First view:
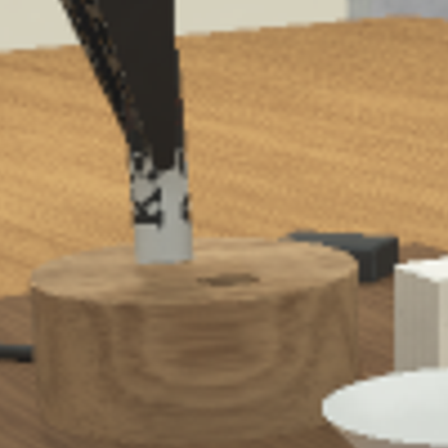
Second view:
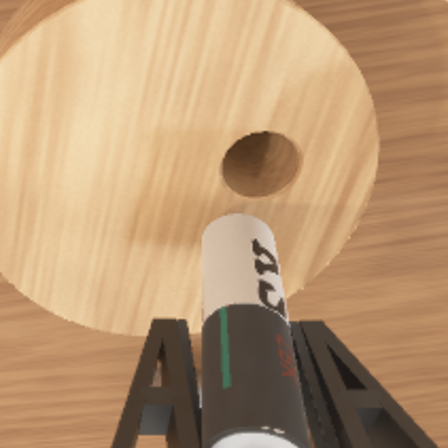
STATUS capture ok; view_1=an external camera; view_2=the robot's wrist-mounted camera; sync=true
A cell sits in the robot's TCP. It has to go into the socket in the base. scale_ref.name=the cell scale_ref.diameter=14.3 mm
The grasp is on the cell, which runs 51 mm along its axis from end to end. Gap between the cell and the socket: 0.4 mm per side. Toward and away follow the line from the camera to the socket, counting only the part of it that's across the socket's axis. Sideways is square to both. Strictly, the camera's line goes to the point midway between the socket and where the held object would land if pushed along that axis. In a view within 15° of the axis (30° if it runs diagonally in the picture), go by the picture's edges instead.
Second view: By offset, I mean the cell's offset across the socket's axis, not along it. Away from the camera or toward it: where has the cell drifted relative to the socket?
Away from it
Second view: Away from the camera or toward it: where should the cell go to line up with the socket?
Toward it
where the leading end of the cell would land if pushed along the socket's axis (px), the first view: (166, 281)
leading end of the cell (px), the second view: (237, 242)
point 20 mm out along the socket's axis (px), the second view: (291, 226)
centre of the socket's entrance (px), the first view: (229, 279)
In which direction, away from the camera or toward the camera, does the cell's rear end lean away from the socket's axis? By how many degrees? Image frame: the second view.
toward, 5 deg
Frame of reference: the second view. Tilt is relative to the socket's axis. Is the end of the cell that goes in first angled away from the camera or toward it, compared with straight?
away
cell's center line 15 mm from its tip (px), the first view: (160, 200)
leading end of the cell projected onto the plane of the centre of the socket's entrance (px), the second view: (232, 229)
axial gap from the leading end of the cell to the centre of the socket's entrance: 4.5 mm
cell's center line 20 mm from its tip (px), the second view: (243, 309)
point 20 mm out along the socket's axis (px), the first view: (226, 196)
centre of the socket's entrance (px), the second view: (260, 167)
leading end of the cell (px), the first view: (165, 263)
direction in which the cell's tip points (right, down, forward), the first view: [0.07, 0.97, 0.21]
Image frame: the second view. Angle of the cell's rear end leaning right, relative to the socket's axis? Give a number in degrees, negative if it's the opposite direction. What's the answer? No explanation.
-9
